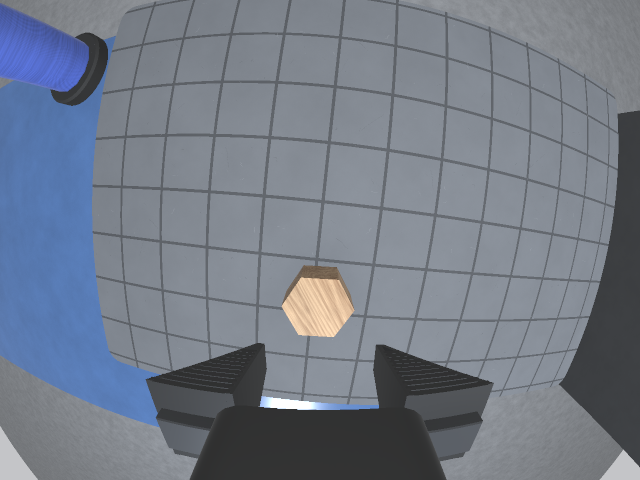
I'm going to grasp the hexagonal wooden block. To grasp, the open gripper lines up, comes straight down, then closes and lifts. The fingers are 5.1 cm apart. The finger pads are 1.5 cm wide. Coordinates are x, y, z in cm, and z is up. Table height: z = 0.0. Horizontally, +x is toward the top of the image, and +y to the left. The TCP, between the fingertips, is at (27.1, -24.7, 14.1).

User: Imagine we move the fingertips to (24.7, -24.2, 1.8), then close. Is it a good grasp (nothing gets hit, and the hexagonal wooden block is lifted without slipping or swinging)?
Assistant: No

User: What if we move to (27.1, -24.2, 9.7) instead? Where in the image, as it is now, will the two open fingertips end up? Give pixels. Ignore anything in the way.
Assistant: (270, 316) and (354, 317)

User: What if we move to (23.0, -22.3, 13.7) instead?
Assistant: (233, 408) and (324, 414)

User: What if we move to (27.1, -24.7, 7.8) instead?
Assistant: (282, 304) and (359, 305)
